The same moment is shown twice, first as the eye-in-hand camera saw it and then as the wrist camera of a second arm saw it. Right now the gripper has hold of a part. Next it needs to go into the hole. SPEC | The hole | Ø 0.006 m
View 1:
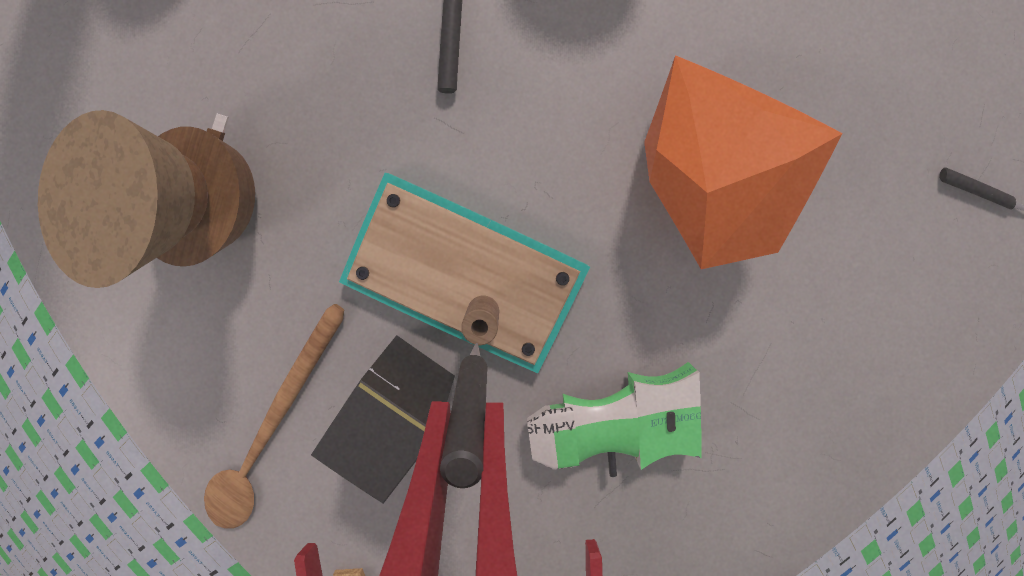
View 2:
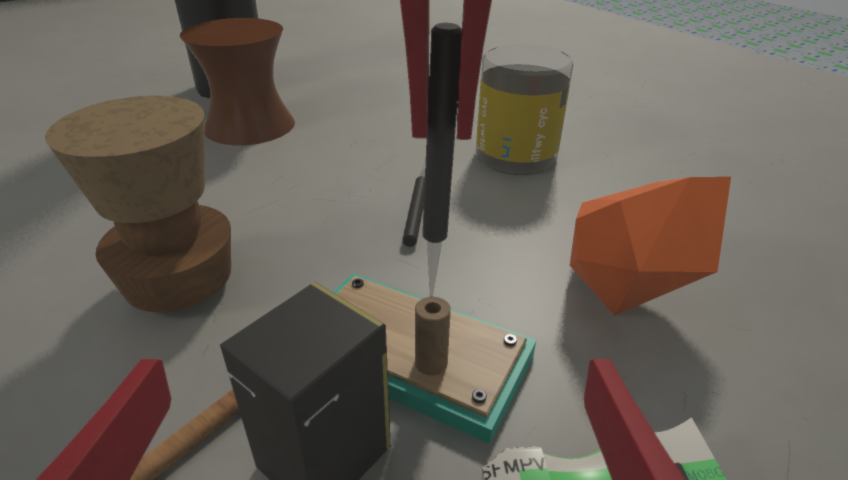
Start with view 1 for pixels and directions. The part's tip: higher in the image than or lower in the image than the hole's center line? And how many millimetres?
3.8 mm lower
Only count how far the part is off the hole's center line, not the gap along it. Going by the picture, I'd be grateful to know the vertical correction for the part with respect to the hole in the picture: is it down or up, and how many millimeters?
Up, 3.8 mm
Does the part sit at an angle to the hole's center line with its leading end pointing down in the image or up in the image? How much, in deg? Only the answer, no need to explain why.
0°
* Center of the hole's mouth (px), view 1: (479, 327)
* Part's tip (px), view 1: (476, 344)
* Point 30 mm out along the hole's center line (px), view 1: (474, 350)
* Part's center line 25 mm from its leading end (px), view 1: (473, 366)
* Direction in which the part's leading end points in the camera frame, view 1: [-0.03, -0.16, 0.99]
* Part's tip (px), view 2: (431, 297)
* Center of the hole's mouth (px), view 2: (432, 307)
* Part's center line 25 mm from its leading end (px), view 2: (434, 238)
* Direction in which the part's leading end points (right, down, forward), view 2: [-0.03, 0.81, 0.59]
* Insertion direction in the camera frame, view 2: [0.00, 0.81, 0.59]
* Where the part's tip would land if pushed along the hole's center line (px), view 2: (430, 315)
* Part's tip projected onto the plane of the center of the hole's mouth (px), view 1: (477, 338)
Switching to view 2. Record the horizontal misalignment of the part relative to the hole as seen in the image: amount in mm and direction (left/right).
0.7 mm left
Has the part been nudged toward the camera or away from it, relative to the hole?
Toward it
